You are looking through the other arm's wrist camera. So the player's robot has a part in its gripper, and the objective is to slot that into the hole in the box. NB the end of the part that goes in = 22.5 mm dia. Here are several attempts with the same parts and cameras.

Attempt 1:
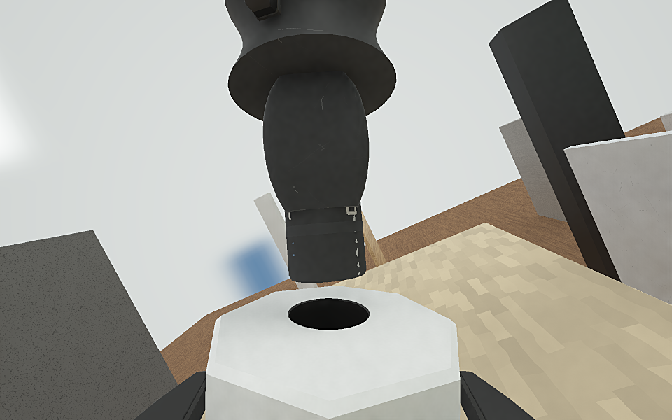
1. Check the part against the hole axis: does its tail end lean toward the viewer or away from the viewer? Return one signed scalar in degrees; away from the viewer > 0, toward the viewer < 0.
4

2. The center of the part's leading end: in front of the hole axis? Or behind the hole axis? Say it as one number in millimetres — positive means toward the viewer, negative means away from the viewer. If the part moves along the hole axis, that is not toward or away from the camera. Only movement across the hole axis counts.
5

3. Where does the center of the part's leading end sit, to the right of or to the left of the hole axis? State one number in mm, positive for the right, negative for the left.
0

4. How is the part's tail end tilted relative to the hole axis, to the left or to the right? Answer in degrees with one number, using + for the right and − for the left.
-5

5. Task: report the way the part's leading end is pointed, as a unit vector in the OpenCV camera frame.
[0.08, 0.99, -0.08]

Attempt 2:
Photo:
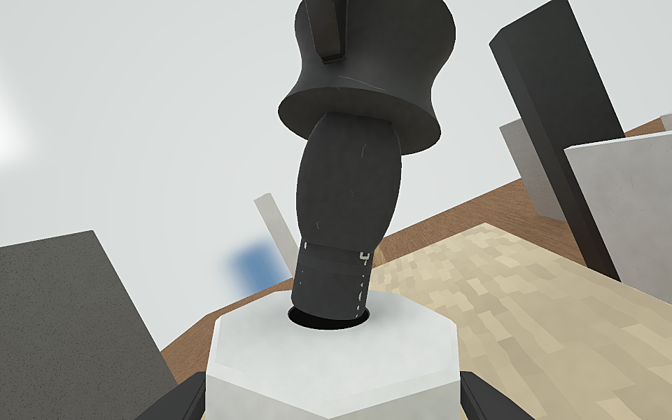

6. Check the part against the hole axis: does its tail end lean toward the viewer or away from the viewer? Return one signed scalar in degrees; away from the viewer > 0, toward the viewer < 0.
3

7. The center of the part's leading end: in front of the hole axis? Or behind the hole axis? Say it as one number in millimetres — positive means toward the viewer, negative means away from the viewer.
2

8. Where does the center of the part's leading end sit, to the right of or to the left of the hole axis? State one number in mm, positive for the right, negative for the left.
-1

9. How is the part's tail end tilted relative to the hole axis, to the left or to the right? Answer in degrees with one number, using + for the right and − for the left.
9

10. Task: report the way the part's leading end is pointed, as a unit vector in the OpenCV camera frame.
[-0.17, 0.98, -0.05]

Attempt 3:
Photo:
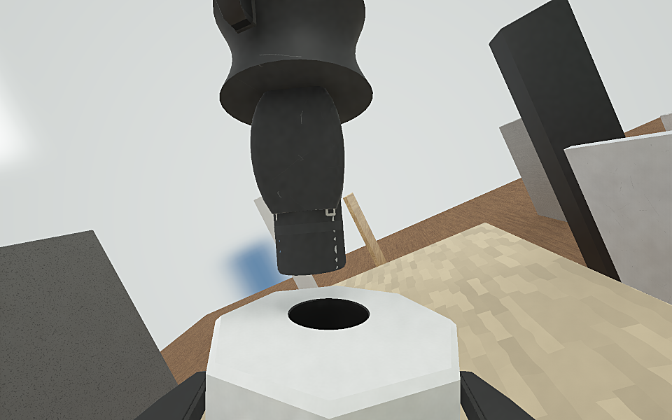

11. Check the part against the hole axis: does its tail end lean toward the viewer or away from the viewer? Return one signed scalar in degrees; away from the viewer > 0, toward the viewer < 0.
2

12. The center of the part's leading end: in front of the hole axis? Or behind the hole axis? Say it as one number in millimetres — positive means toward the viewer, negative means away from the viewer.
-5

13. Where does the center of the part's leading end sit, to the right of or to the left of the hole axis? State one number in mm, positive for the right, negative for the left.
-5

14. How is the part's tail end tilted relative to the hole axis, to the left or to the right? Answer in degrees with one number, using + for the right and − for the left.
-5

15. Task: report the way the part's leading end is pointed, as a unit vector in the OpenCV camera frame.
[0.08, 1.00, -0.03]

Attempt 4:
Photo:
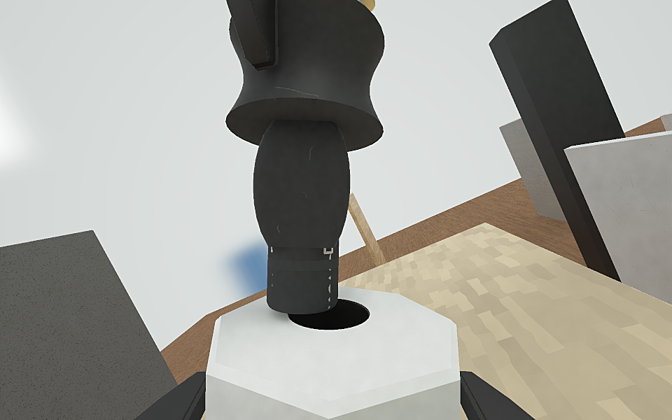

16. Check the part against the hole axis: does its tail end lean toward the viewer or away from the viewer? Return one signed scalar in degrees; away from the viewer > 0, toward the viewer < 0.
2

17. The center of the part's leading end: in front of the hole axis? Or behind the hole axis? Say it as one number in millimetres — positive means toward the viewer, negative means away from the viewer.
-3

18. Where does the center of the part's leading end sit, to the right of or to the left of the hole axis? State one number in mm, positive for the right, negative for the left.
-8

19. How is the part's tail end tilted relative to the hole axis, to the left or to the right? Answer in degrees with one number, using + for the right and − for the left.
1

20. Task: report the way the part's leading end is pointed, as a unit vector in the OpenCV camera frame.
[-0.02, 1.00, -0.04]

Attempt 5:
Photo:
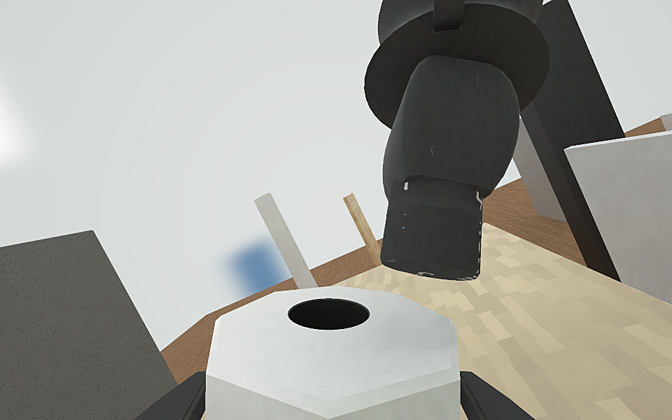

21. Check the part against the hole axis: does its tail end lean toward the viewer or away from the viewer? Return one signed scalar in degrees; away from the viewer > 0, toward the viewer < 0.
19

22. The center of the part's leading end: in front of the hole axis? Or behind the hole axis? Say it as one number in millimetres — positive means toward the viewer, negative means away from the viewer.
15

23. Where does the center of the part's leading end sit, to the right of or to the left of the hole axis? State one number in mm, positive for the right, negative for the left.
26

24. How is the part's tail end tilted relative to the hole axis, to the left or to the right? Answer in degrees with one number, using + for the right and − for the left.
9

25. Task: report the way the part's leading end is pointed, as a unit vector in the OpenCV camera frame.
[-0.21, 0.93, -0.30]

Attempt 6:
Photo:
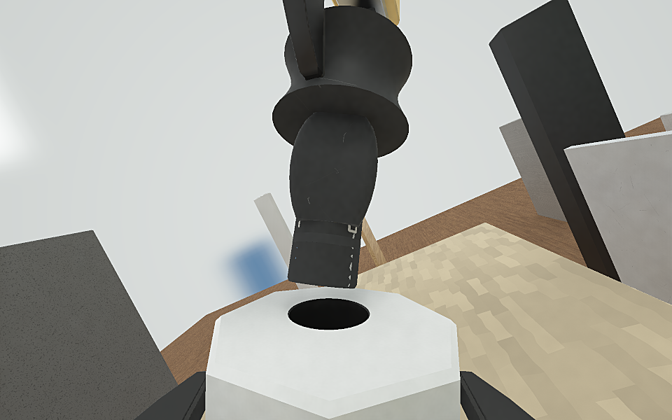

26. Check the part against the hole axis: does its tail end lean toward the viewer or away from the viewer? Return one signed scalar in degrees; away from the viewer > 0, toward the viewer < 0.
13

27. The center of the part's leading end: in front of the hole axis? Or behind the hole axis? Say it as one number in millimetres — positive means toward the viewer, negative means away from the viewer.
-3

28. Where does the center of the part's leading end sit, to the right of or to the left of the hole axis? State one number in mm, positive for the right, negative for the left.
-2

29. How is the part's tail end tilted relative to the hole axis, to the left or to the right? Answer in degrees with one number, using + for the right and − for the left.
6

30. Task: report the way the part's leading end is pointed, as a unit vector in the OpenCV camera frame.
[-0.11, 0.97, -0.22]

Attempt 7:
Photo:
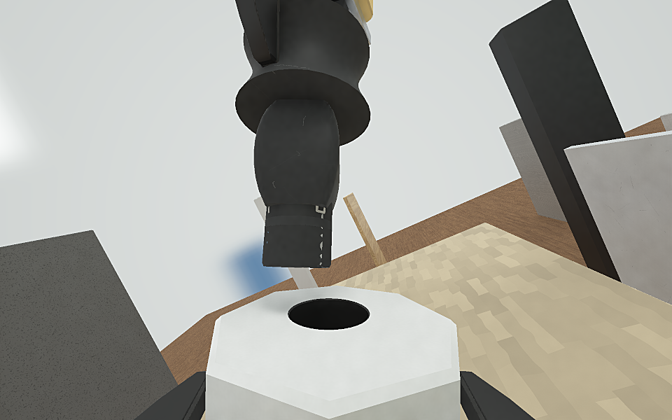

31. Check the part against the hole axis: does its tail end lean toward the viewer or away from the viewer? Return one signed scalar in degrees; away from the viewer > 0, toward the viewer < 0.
13

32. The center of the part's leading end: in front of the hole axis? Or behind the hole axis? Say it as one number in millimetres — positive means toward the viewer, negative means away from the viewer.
-6

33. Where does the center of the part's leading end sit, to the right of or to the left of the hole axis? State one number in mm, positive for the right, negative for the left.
-10

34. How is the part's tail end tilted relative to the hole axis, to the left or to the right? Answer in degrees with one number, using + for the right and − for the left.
2

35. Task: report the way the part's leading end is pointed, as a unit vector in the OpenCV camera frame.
[-0.02, 0.97, -0.23]

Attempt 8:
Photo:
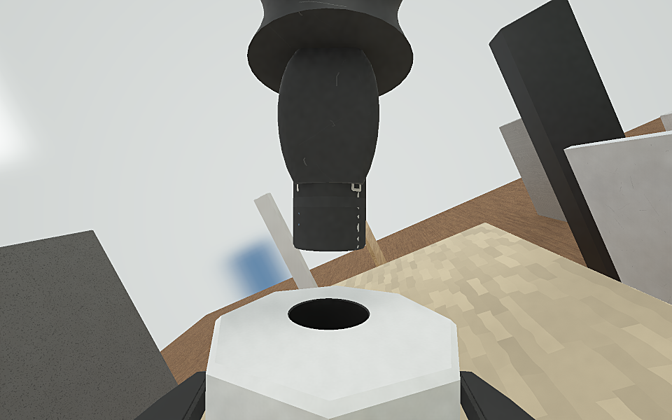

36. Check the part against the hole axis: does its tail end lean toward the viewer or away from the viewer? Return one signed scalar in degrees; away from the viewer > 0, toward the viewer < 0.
0

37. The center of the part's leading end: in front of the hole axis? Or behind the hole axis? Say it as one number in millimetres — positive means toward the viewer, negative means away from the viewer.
0

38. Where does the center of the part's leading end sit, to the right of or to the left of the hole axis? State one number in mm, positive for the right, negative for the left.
0

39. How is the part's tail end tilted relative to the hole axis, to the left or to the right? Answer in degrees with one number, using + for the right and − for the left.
0

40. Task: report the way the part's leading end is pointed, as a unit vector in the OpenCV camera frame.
[-0.01, 1.00, 0.00]
